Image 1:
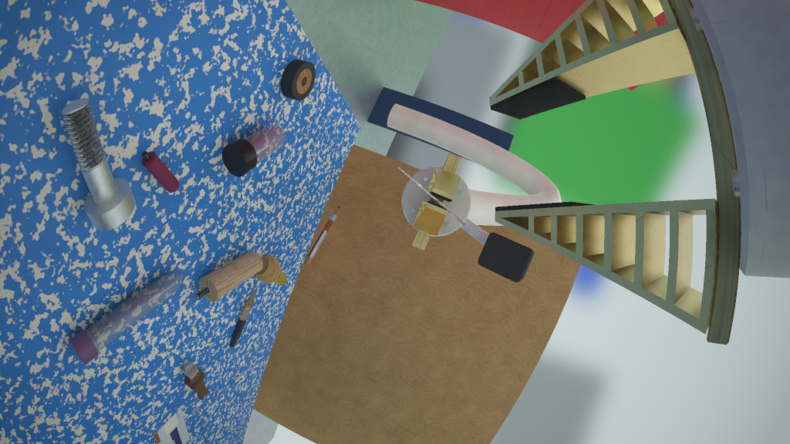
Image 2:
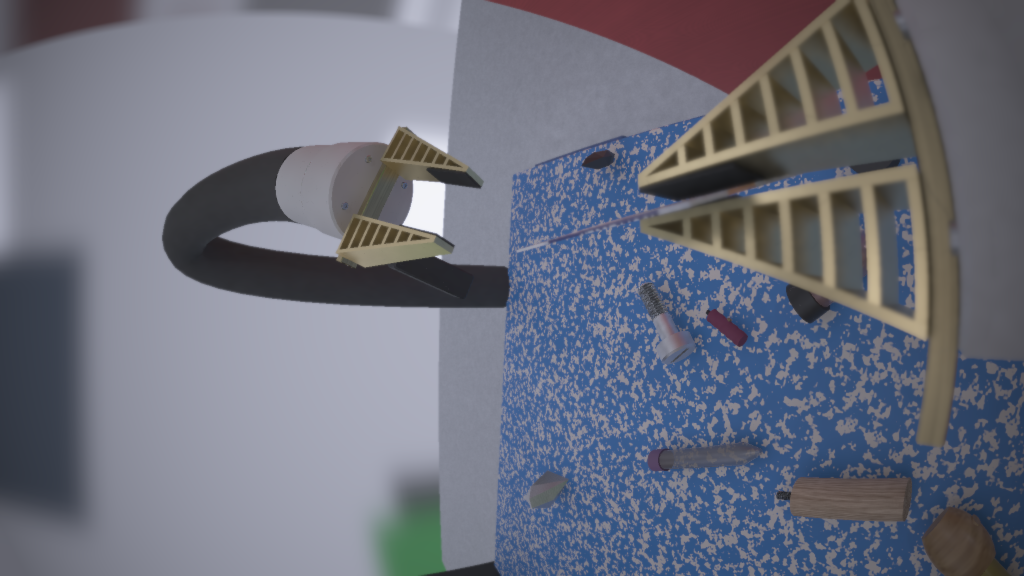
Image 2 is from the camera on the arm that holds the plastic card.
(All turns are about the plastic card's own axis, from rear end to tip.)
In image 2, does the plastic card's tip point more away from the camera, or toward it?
Away
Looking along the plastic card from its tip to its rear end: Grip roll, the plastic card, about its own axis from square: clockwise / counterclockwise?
Clockwise
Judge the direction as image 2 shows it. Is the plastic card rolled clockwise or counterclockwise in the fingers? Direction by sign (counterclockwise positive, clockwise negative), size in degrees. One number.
19
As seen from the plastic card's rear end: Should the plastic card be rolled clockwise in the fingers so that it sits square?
Yes
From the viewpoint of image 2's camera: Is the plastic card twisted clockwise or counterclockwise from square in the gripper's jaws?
Counterclockwise
